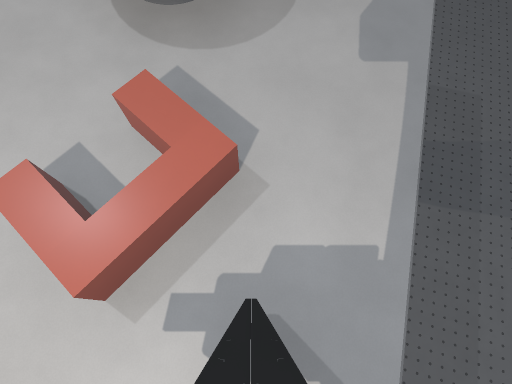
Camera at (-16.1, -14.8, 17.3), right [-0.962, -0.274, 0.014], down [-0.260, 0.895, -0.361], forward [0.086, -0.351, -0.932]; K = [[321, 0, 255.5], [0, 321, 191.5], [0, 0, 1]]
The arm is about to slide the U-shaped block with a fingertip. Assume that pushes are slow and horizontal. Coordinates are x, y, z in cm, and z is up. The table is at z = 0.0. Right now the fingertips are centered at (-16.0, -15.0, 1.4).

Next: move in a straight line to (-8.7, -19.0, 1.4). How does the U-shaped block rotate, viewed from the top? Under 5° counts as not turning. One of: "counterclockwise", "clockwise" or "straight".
straight

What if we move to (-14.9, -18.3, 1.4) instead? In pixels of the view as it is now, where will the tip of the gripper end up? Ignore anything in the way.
(248, 237)
